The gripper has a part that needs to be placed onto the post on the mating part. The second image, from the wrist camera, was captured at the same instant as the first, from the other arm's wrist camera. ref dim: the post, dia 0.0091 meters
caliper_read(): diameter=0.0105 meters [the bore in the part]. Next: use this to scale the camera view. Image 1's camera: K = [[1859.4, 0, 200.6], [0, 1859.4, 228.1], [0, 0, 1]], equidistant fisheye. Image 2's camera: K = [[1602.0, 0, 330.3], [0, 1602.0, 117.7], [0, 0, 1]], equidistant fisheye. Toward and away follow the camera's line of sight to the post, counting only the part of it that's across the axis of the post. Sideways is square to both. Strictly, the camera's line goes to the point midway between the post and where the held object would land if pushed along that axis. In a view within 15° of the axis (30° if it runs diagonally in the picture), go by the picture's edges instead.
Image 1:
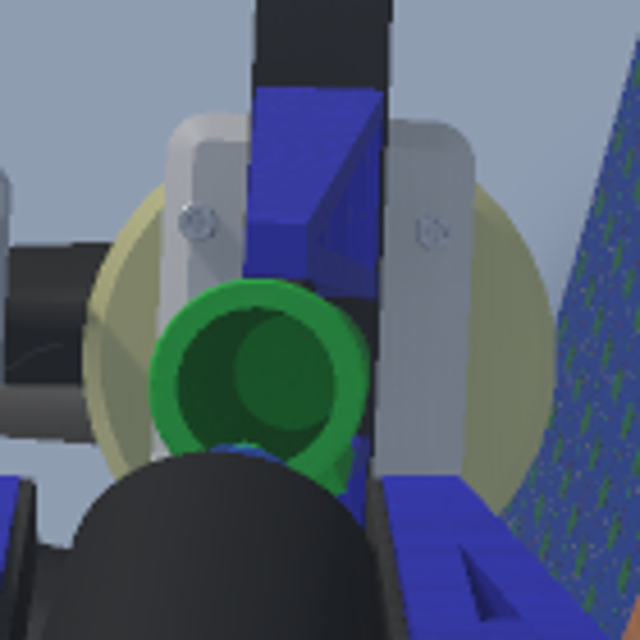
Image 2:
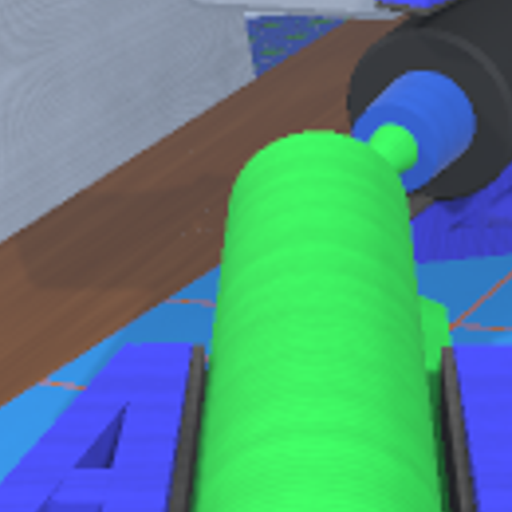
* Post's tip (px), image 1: (246,462)
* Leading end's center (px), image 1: (255,387)
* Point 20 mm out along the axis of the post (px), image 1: (272,323)
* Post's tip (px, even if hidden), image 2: (369,171)
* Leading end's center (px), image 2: (318,213)
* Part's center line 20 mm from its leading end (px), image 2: (317,337)
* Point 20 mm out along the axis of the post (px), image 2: (261,268)
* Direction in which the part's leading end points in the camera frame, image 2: [0.00, -0.37, 0.93]
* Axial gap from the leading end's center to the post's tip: 10.0 mm
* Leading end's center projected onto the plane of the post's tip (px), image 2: (369,167)
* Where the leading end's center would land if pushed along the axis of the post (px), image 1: (241,461)

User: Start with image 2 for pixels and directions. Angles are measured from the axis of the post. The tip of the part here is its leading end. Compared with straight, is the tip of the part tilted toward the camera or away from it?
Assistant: The tip is tilted 18° away from the camera.

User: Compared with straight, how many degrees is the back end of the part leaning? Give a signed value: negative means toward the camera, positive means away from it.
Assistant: -18°

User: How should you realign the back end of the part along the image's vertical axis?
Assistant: Tilt it up

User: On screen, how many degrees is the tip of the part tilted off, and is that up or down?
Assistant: 18°, up

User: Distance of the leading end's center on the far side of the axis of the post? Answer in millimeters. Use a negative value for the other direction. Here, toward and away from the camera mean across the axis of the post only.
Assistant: -0.2

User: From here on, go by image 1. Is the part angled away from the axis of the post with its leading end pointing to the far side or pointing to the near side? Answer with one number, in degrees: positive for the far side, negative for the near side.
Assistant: -25

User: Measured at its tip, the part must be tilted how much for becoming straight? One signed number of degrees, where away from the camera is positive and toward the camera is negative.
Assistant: +25°
